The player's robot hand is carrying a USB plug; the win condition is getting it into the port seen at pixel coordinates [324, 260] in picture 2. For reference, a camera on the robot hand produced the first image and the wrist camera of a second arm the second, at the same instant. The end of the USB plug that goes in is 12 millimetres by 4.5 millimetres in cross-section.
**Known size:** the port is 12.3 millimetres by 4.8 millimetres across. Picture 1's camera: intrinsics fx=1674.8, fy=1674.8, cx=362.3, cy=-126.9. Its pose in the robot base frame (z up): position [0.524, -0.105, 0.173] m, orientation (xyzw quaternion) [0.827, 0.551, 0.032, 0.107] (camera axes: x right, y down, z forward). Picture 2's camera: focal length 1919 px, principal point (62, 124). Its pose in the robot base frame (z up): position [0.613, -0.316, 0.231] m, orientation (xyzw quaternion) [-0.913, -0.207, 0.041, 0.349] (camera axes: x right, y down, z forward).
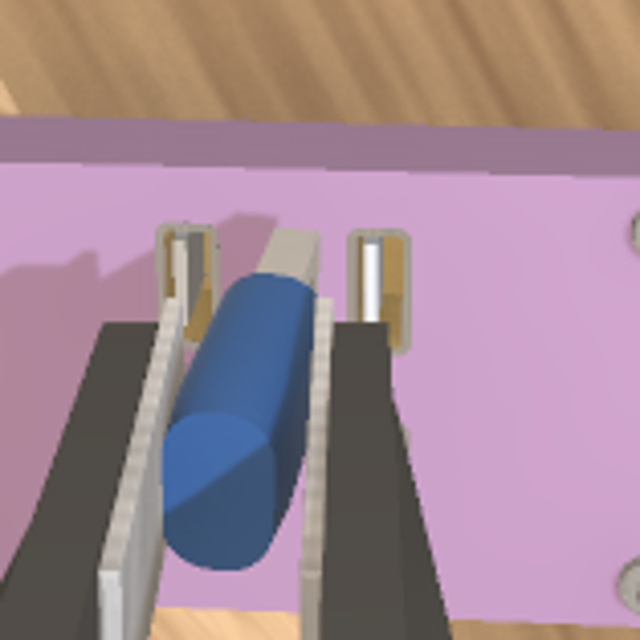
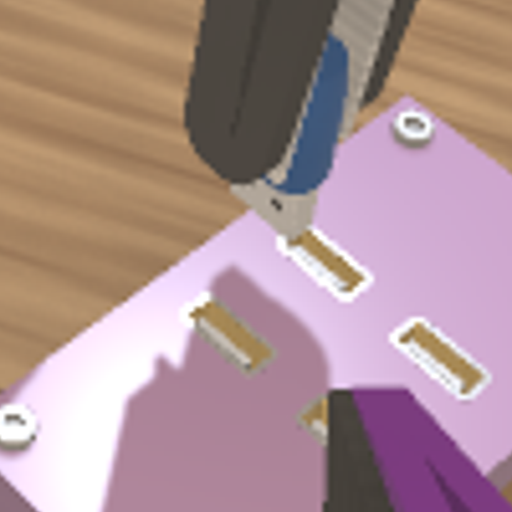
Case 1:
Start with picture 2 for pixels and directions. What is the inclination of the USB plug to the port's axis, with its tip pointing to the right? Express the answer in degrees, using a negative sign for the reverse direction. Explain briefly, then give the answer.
Tip at (270, 208)
10 mm back along its center line: (277, 164)
If it were straight, that would be at (281, 162)
The difference has a component of 2.7 px to the left
At about 7.49 px/mm, that's 2.7 / 7.49 = 0.4 mm
Its back end leans asin(0.4 / 10) = 2° that way, so its tip points to the right
So: 2

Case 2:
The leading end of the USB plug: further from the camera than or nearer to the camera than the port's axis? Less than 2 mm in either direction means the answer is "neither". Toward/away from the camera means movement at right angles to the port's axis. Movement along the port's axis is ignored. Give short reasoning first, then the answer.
Picture 2: tip at (270, 208), port at (324, 260)
Picture 1: tip at (295, 286), port at (379, 292)
Let g be the gap along the axis, d the offset away from picture 2's camera, and s the offset to the right in picture 2
s ≈ -9.2 mm
In picture 2 it looks 4.9 mm out along the axis: 0.63 g + 0.78 d + 0.02 s = 4.9
In picture 1 it looks 0.5 mm out along the axis: 0.45 g - 0.54 d + 0.71 s = 0.5
Solving: g = 11.9 mm, d = -3.1 mm
So: Nearer

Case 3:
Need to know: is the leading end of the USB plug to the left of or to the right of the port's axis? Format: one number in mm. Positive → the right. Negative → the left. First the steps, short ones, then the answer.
Tip at (270, 208), port at (324, 260)
Gap along the axis ≈ 11.9 mm
Pushed straight in, it lands at (257, 260)
Its miss has a component of 64.6 px to the left
Scale that way ≈ 7.04 px/mm
Offset = 64.6 / 7.04 = 9.2 mm
So: -9.2

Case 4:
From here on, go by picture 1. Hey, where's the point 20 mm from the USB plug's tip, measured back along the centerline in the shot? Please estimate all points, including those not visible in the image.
(255, 393)

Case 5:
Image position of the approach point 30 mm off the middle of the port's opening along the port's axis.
(360, 452)

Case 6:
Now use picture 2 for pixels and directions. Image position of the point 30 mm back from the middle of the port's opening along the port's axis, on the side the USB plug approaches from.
(363, 123)

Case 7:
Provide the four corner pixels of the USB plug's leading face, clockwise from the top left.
(228, 189), (251, 173), (312, 227), (289, 244)

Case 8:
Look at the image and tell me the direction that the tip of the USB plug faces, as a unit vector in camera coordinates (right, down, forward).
[-0.02, 0.62, 0.78]

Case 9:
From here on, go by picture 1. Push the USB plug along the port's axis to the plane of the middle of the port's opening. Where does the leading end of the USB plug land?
(307, 233)

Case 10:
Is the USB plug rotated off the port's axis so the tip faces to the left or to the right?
Right

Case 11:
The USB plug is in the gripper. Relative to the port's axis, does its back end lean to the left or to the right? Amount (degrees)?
4° left
